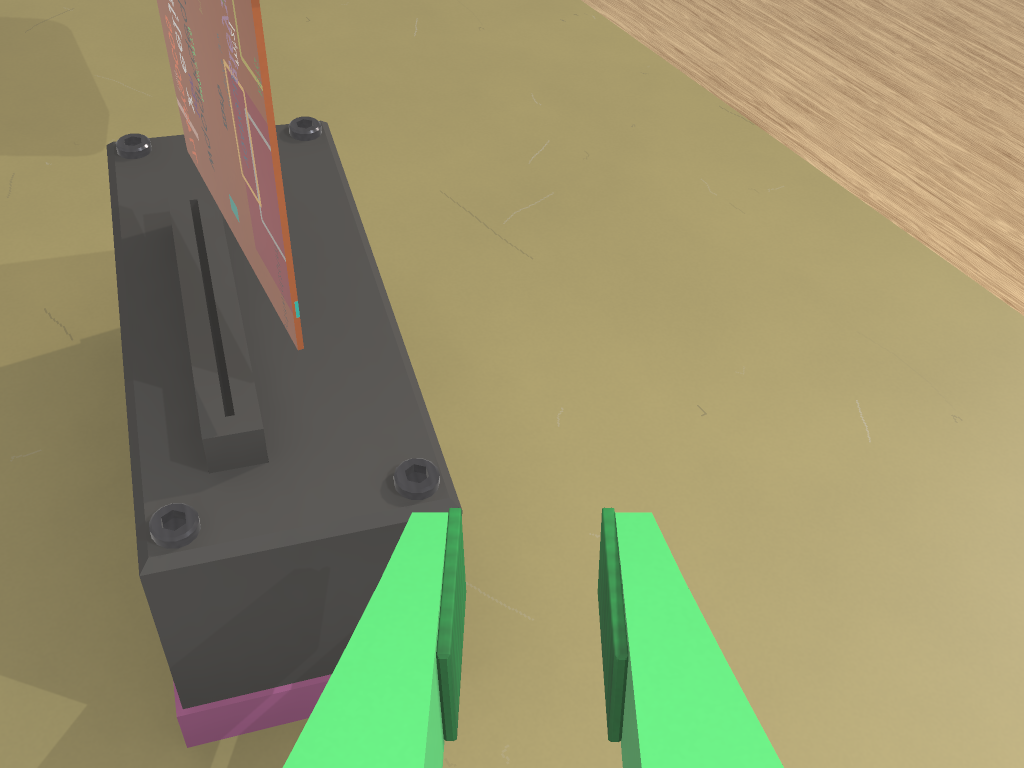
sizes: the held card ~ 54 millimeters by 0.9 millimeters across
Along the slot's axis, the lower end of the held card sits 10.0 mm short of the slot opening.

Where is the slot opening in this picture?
(209, 296)

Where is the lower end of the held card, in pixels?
(240, 240)

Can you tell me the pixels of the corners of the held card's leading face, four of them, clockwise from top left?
(189, 156), (195, 154), (300, 343), (294, 345)

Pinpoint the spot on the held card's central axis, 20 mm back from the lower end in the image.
(220, 129)

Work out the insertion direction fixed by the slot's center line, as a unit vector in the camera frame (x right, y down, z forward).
[-0.06, 0.70, 0.71]

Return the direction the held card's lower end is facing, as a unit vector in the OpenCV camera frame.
[-0.05, 0.69, 0.73]

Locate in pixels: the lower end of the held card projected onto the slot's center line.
(200, 246)

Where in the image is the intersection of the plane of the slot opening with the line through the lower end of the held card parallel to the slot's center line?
(247, 290)

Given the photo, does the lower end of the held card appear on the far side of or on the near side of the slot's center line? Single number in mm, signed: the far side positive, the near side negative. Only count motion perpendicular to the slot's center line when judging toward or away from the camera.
+0.3

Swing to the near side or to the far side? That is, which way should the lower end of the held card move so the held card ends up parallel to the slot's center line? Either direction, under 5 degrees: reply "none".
none

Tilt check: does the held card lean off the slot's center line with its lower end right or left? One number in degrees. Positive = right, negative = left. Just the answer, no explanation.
+1.2

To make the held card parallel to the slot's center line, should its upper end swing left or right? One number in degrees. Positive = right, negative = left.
+1.2

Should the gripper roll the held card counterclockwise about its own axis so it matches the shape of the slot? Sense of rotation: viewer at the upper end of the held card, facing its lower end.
no
